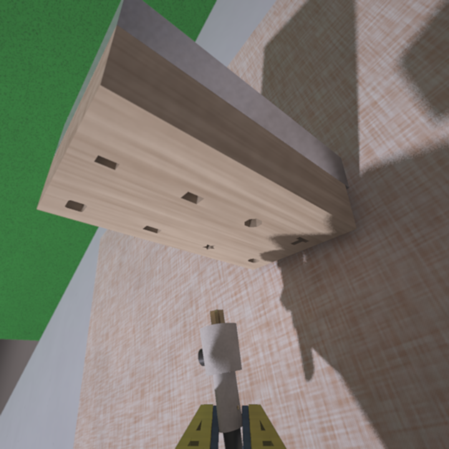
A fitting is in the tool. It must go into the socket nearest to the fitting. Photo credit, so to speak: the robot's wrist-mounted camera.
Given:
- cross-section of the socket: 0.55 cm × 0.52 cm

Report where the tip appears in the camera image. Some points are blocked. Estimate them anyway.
[216, 310]
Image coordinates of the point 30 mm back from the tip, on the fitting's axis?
[228, 405]
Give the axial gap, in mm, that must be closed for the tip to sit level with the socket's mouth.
26 mm
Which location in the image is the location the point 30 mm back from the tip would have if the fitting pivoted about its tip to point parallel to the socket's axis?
[217, 407]
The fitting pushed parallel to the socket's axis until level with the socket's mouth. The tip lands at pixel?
[215, 245]
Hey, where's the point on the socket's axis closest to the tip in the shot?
[209, 311]
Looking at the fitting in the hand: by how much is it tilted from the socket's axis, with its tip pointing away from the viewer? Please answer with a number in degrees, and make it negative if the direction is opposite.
-1
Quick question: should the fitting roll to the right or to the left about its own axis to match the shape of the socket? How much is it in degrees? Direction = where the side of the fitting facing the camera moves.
Unclear from this view: probably between 41° left and 6° left. A closer look or another angle would help.
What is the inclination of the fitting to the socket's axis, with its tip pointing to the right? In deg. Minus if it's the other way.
-7
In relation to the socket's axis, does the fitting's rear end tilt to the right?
yes
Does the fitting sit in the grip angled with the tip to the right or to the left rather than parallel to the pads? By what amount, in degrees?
left, 9°
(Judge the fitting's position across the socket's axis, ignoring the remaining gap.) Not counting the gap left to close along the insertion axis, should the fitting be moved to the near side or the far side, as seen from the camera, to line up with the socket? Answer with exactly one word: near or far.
far
